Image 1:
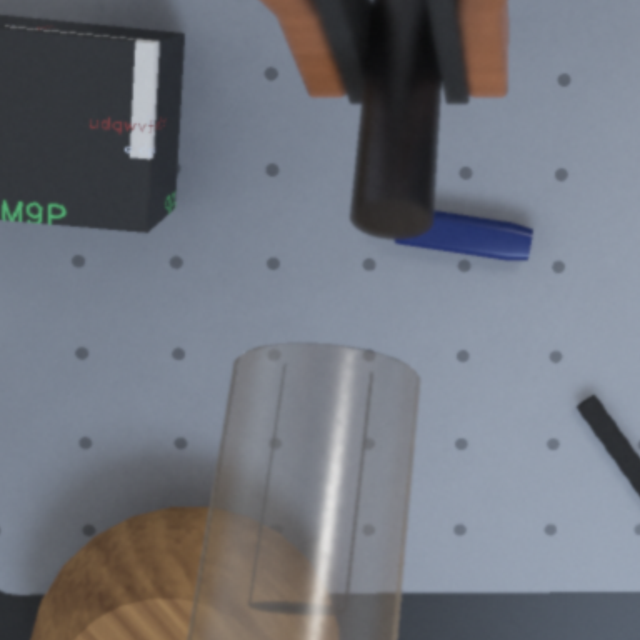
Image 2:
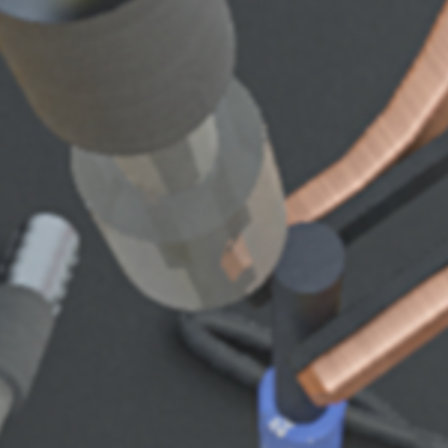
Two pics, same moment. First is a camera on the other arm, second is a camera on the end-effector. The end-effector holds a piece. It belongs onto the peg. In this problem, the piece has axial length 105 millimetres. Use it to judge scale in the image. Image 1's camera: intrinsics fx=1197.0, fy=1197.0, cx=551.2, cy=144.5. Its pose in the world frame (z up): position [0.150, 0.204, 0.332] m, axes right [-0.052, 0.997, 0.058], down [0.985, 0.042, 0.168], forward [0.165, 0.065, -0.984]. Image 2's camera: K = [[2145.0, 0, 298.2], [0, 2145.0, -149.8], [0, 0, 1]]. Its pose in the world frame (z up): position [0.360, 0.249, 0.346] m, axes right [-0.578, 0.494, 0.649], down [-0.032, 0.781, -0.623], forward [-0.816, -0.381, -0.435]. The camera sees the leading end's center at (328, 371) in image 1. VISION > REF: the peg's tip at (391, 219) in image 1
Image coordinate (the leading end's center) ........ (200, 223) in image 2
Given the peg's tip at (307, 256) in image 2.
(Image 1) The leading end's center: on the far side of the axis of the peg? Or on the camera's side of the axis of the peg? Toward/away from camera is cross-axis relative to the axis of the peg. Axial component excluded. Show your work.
Image 1: leading end at (328, 371), peg at (391, 219)
Image 2: leading end at (200, 223), peg at (307, 256)
Let g be the gap along the axis, d the offset away from image 1's camera, and s the offset to the right in image 1
s ≈ -4.5 mm
In image 1 it looks 14.7 mm out along the axis: 0.88 g + 0.48 d + 0.01 s = 14.7
In image 2 it looks -10.8 mm across the axis (right is positive): -0.9 d + 0.44 s = -10.8
Solving: g = 11.4 mm, d = 9.8 mm
Final answer: far side
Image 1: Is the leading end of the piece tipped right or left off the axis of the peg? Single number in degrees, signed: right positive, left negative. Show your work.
Leading end at (328, 371)
20 mm back along its center line: (299, 596)
If it were straight, that would be at (305, 593)
The difference has a component of 5.8 px left
At about 11.83 px/mm, that's 5.8 / 11.83 = 0.5 mm
Its tail end leans asin(0.5 / 20) = 1° that way, so its leading end points right
Final answer: 1
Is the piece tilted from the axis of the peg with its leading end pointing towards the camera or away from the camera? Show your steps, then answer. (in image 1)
If it were straight, the piece would be seen about 69° from end-on
It's seen about 73° from end-on
Its tail end leans 73 - 69 = 4° away from the camera, so its leading end points towards the camera
Final answer: towards
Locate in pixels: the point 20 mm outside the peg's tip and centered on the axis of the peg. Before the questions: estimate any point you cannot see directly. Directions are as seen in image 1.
(374, 428)
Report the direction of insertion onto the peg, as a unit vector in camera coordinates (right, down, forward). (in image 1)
[0.00, -0.84, 0.54]
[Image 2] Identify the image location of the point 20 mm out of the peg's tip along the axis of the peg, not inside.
(309, 199)
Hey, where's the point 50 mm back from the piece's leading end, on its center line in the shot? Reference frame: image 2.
(126, 48)
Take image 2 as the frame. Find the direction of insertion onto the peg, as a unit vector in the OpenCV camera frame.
[-0.01, 0.44, 0.90]
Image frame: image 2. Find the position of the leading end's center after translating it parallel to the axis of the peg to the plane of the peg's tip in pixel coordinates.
(203, 255)
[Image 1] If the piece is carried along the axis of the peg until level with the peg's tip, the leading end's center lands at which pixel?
(340, 263)
